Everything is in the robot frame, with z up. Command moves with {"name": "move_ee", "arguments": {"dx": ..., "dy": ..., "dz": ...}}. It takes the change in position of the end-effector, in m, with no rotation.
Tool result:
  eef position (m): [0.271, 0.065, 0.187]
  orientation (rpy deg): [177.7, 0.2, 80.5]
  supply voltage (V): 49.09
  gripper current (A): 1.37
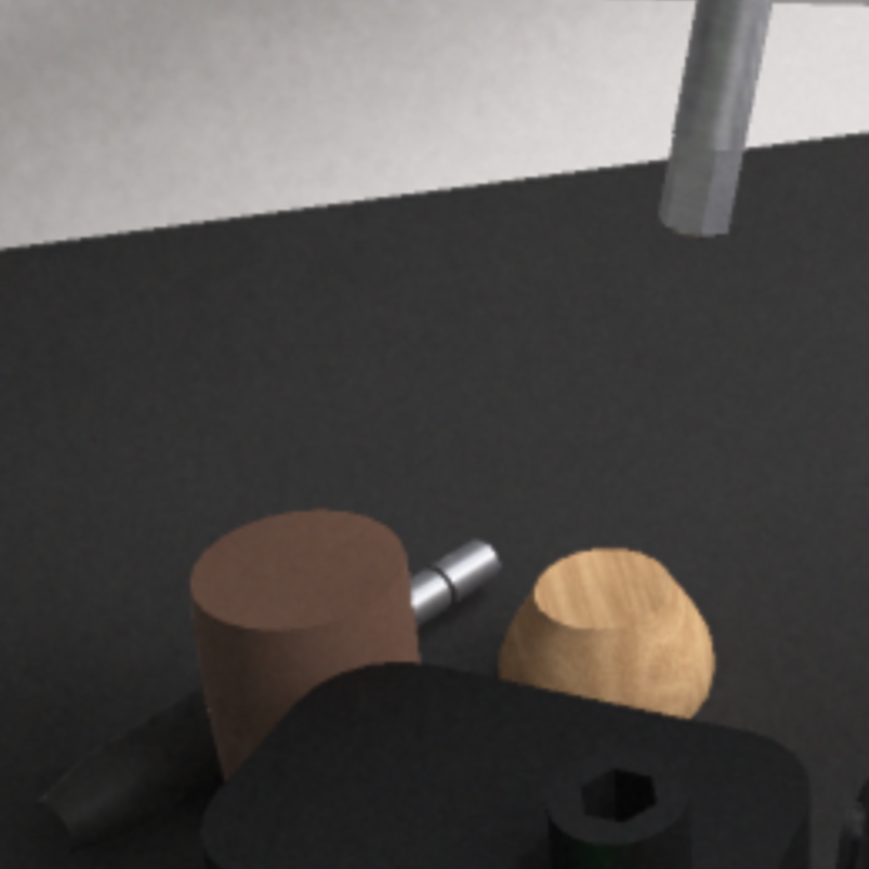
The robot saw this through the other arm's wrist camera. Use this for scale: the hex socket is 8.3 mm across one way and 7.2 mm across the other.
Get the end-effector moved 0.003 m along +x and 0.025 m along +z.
{"name": "move_ee", "arguments": {"dx": 0.003, "dy": 0.000, "dz": 0.025}}
